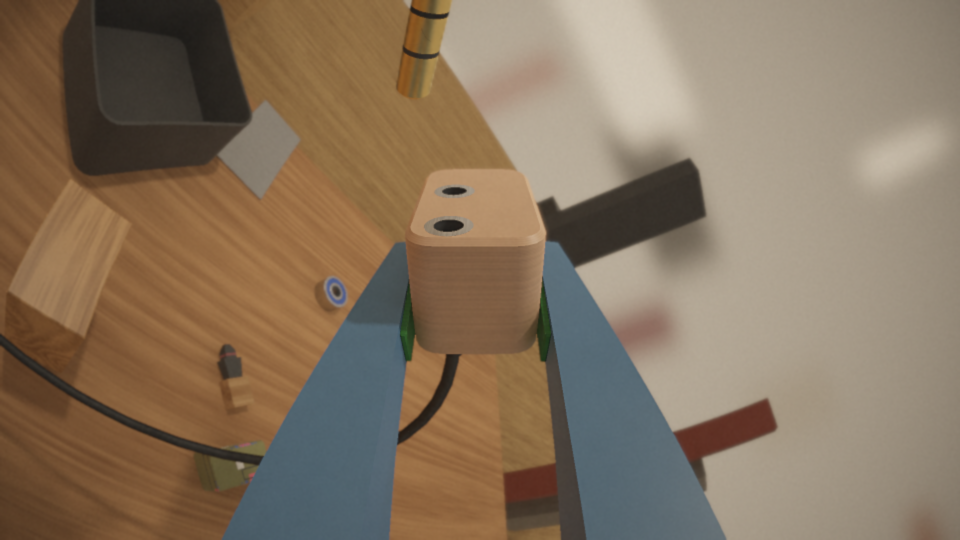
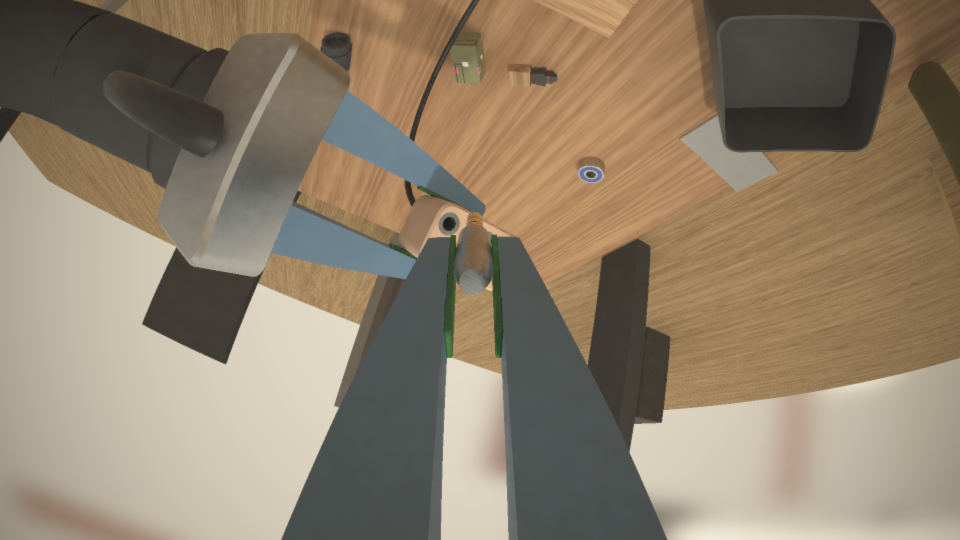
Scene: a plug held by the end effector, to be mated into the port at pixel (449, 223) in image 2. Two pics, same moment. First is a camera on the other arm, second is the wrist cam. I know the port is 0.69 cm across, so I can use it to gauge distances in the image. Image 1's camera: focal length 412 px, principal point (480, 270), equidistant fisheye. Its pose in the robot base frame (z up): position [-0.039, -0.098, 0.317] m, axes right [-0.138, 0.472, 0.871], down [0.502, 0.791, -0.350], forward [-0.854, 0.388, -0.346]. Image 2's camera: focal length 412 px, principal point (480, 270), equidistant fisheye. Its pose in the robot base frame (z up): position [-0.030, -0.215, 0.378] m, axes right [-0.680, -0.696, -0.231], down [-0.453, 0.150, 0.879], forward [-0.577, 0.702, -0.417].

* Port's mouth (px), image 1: (448, 225)
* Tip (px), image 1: (412, 92)
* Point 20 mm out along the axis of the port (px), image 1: (445, 137)
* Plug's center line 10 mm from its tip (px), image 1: (421, 45)
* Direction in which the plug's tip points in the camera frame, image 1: [-0.26, 0.54, 0.80]
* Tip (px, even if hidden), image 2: (474, 219)
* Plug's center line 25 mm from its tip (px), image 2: (474, 236)
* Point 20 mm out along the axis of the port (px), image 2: (469, 233)
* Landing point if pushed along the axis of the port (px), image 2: (442, 207)
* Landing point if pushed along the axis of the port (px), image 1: (420, 239)
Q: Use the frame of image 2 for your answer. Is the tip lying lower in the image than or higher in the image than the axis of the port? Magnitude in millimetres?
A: Higher, 6 mm
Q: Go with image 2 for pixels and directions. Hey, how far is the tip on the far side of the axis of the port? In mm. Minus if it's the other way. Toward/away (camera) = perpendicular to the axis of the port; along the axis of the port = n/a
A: -7
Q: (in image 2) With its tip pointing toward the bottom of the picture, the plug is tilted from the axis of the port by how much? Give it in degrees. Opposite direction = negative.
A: -13.1
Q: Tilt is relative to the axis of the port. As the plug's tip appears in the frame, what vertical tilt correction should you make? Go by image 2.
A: Tip tilted down
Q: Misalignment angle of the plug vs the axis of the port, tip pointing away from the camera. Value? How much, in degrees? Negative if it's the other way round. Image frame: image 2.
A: 26.8
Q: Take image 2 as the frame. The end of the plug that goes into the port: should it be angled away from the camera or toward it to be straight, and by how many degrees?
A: Toward the camera, 26.8°
